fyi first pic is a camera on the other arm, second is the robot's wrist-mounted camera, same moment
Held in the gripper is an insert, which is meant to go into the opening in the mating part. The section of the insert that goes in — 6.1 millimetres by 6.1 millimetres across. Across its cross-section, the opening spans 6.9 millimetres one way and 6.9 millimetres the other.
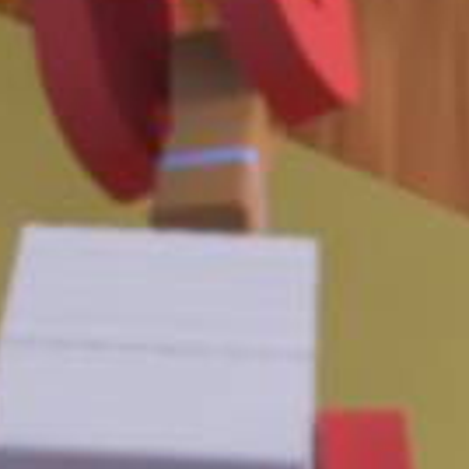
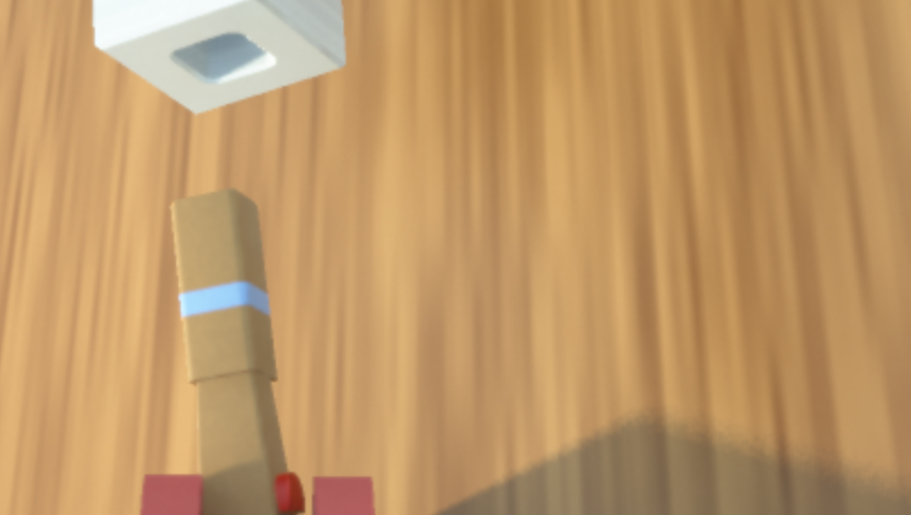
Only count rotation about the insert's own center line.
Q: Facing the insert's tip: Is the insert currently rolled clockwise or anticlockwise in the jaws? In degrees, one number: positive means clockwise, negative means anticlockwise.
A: 20
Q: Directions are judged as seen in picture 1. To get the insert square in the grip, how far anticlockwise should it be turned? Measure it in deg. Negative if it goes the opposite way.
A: 20
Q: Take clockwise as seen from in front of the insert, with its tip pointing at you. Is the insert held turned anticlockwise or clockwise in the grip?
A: Clockwise
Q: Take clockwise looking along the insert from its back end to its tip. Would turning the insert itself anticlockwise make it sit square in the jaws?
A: No
